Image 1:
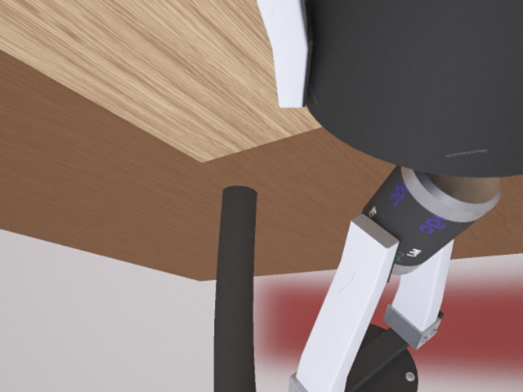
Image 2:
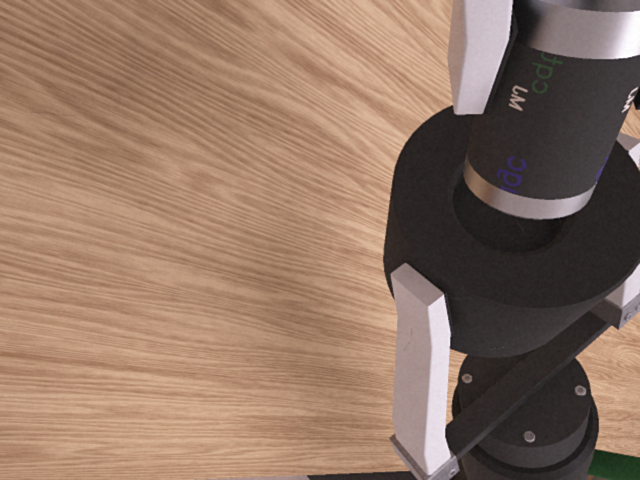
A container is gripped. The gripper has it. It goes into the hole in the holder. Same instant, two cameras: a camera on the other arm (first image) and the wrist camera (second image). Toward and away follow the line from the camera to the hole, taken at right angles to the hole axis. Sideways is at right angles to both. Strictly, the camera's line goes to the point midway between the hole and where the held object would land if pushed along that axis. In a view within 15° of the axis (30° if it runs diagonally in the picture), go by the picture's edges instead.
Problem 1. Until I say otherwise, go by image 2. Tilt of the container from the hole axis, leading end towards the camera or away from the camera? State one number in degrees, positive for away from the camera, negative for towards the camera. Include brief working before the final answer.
If it were straight, the container would be seen about 36° from end-on
It's seen about 54° from end-on
Its back end leans 54 - 36 = 18° away from the camera, so its leading end points towards the camera
So: -18

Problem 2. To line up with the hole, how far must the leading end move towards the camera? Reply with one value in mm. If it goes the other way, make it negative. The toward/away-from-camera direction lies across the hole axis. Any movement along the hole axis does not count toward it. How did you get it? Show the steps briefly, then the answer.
Image 2: leading end at (523, 183), hole at (510, 199)
Image 1: leading end at (459, 167), hole at (449, 99)
Let g be the gap along the axis, d the offset away from image 2's camera, and s the offset to the right in image 2
s ≈ 1.1 mm
In image 2 it looks 5.2 mm out along the axis: 0.56 g + 0.83 d = 5.2
In image 1 it looks 20.7 mm out along the axis: 0.9 g + 0.02 d + 0.44 s = 20.7
Solving: g = 22.7 mm, d = -9.0 mm
So: -9.0
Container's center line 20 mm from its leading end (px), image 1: (427, 199)
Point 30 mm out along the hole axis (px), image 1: (425, 176)
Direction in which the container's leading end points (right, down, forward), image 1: [0.21, -0.55, -0.81]
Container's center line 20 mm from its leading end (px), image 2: (544, 119)
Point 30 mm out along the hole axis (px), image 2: (541, 142)
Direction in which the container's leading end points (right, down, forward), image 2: [0.02, 0.72, 0.70]
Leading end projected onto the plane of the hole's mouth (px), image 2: (502, 222)
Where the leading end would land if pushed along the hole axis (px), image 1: (481, 106)

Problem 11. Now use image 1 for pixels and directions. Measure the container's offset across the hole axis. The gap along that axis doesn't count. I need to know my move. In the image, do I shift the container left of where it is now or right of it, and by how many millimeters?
Left of it, 9.2 mm

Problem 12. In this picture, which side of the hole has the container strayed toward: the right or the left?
It has strayed toward the right.
